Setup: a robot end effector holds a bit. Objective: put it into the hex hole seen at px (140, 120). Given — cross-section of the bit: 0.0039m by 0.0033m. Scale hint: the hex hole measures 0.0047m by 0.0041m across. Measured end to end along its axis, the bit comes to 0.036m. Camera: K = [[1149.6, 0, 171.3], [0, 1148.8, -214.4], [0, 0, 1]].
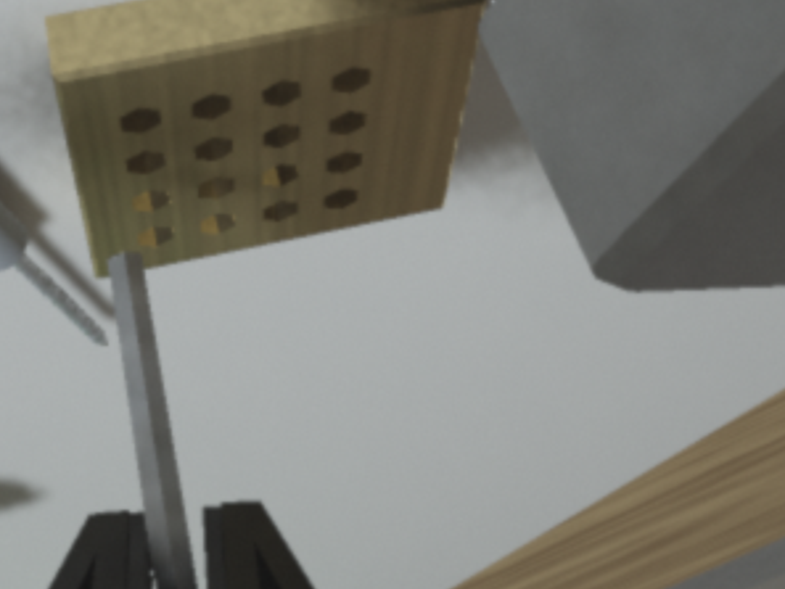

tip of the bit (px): (124, 259)
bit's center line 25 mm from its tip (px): (171, 551)
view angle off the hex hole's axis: 57°
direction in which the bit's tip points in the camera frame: [-0.18, -0.64, 0.74]
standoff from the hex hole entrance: 10.1 mm
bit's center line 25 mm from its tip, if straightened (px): (171, 551)
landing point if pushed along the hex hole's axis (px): (110, 167)

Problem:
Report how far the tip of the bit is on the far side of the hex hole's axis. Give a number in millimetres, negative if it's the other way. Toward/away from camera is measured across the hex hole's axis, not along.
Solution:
7.4

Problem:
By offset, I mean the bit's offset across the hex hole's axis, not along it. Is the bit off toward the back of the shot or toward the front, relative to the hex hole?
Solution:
Toward the back

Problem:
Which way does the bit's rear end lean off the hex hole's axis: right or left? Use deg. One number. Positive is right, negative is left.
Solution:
0

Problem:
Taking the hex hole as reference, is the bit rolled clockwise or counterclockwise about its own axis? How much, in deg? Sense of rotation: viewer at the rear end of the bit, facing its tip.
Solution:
Can't tell exactly from this view: somewhere between 25° clockwise and 4° counterclockwise. A closer look or another angle would help.
